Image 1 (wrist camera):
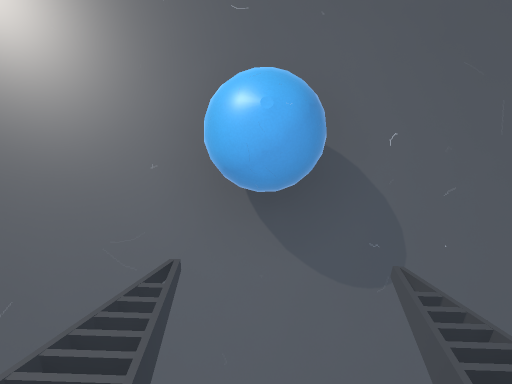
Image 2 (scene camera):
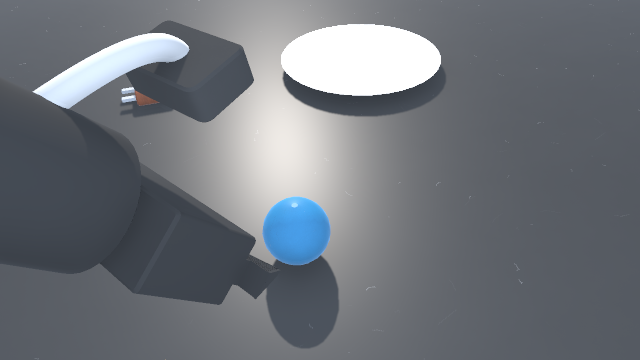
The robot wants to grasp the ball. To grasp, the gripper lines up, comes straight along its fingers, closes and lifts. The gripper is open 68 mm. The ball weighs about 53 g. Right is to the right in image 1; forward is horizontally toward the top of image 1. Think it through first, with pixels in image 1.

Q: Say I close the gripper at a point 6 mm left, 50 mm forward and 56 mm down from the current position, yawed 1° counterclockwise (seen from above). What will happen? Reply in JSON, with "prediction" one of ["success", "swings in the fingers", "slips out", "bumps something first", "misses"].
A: Open fingertips: (195, 170) and (331, 171)
Their height above the table: 8 mm
Way in: clear.
The fingers overlap it by 25 mm from their tips.
They meet a corner or a slope.
That's too steep for friction to hold.
Answer: {"prediction": "slips out"}
